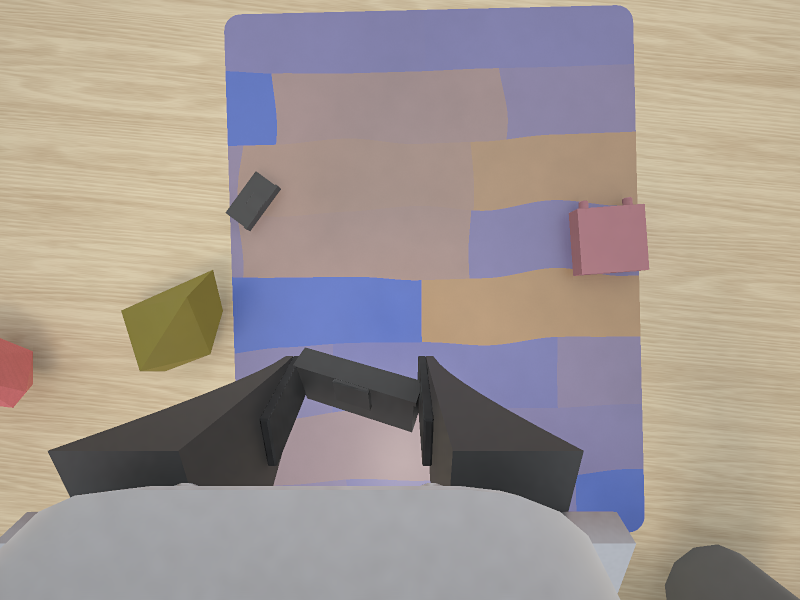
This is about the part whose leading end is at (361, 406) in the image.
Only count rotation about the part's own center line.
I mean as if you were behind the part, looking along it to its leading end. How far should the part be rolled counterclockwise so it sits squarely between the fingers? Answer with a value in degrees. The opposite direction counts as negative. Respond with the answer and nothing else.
19

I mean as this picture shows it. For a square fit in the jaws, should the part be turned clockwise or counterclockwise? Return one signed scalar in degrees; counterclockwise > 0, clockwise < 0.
19

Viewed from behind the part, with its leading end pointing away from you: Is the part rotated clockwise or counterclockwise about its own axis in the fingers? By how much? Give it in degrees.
clockwise, 19 deg

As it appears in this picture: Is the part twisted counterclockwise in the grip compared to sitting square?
no
